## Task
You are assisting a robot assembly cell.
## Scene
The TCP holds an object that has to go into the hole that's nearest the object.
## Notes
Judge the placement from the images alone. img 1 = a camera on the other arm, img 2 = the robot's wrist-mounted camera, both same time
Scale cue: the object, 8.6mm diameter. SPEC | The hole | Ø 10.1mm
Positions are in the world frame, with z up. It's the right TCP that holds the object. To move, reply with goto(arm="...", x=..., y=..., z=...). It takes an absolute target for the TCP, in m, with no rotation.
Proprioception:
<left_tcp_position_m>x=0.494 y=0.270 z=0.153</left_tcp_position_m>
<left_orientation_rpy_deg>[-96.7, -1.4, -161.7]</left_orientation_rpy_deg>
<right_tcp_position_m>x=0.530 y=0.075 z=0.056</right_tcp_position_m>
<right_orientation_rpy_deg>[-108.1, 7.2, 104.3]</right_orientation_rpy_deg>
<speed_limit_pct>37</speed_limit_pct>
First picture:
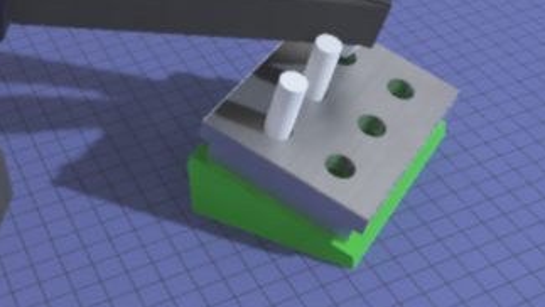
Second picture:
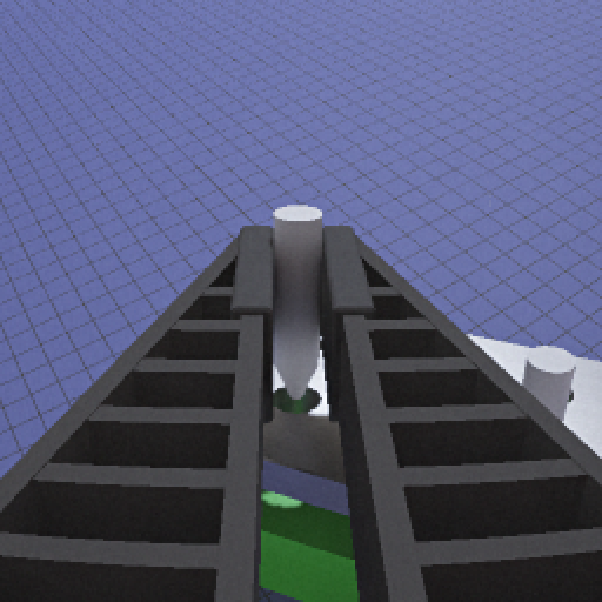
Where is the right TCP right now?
x=0.530 y=0.075 z=0.056
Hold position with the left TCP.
goto(arm="left", x=0.494, y=0.270, z=0.153)
